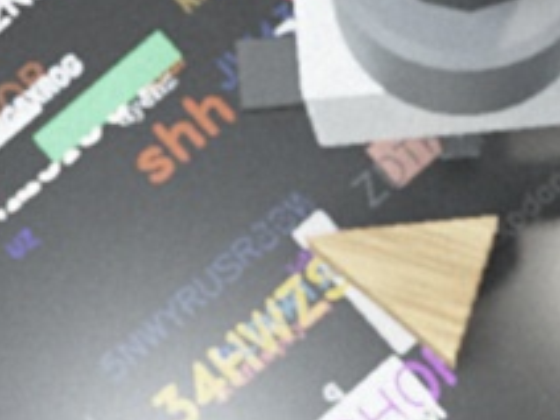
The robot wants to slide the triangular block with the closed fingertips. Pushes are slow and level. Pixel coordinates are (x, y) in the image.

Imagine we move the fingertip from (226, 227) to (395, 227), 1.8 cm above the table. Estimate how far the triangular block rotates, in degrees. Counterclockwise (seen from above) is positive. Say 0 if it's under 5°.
0
